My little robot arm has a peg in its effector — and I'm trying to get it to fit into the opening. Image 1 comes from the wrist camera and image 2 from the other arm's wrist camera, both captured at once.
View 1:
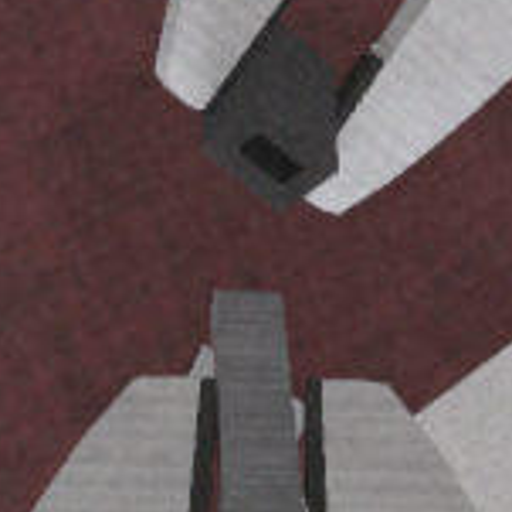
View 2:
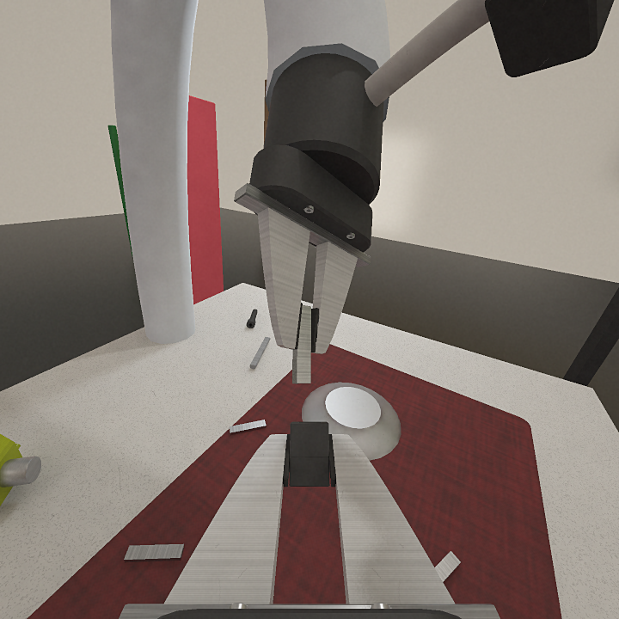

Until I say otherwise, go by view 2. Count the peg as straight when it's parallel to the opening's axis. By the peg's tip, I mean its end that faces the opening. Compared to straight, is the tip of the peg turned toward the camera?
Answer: No
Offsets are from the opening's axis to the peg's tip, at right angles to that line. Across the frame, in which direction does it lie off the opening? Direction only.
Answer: left
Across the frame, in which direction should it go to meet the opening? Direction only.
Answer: right
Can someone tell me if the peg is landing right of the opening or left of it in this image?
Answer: It's landing left of it.
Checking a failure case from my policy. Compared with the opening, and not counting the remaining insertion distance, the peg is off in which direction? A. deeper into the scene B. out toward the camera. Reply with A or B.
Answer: A
